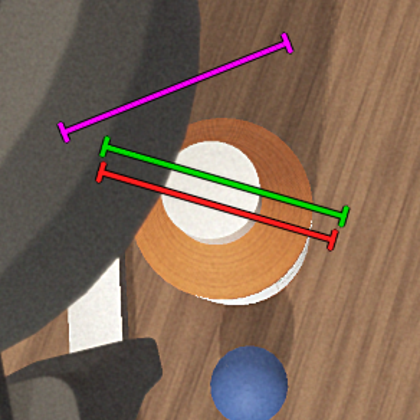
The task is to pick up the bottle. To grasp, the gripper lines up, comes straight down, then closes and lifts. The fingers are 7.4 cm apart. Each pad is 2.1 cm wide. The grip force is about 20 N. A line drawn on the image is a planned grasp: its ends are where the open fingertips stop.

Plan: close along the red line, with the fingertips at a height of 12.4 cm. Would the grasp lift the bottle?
Yes.
